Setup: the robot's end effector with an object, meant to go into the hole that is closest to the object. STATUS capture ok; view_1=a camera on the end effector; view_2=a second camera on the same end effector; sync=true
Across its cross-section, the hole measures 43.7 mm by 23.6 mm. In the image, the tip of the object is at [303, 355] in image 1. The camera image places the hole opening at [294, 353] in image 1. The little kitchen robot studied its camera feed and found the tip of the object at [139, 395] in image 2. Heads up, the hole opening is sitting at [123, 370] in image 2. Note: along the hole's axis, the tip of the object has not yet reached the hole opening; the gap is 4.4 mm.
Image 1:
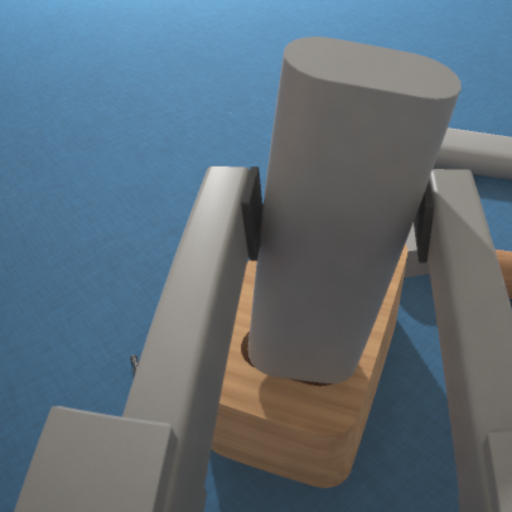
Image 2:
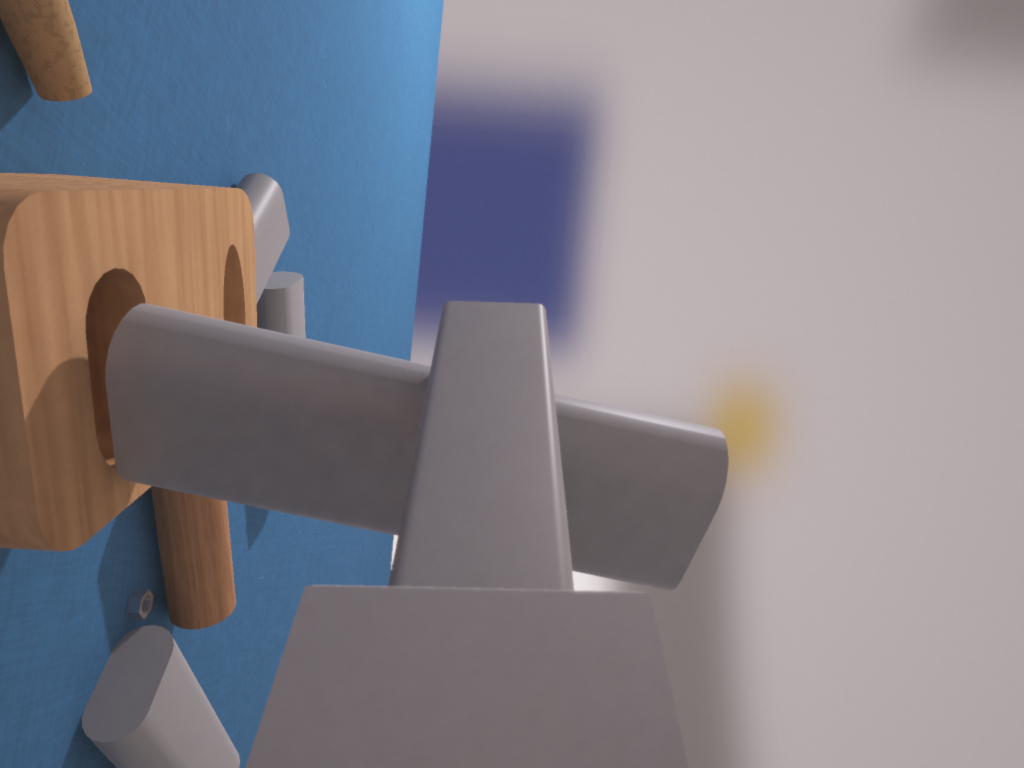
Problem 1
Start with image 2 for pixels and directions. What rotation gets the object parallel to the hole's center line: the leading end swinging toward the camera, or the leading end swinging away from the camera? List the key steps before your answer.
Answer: If it were straight, the object would be seen about 63° from end-on
It's seen about 66° from end-on
Its tail end leans 66 - 63 = 3° away from the camera, so its leading end points toward the camera
Final answer: Away
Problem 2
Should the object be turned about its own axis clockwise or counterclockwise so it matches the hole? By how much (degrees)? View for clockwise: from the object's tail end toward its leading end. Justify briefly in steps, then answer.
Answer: Across its leading end, its midline runs from [131, 309] to [145, 468]
Matched to the hole, that would run from [146, 301] to [132, 481]
So it's rolled about 15° counterclockwise
Final answer: 15° clockwise
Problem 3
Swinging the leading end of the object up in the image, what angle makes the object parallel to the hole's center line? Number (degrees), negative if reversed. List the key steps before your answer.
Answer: Leading end at [139, 395]
50 mm back along its center line: [370, 444]
If it were straight, that would be at [374, 411]
The difference has a component of 33.5 px down in the image
At about 4.63 px/mm, that's 33.5 / 4.63 = 7.2 mm
Its tail end leans asin(7.2 / 50) = 8° that way, so its leading end points up in the image
Final answer: -8
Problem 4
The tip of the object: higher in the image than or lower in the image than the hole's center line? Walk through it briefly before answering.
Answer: Leading end at [139, 395], hole at [123, 370]
Gap along the axis ≈ 4.4 mm
Pushed straight in, it lands at [118, 393]
Its miss has a component of 23.7 px down in the image
Scale that way ≈ 4.68 px/mm
Offset = 23.7 / 4.68 = 5.1 mm
Final answer: Lower
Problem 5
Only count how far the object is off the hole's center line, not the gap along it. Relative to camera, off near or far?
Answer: Near
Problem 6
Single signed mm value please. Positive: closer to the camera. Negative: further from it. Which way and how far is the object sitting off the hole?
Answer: 1.1
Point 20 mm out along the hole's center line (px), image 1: [293, 322]
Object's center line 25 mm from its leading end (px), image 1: [312, 318]
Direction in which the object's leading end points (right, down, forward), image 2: [-0.97, -0.21, -0.06]
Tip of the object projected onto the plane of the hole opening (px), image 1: [303, 362]
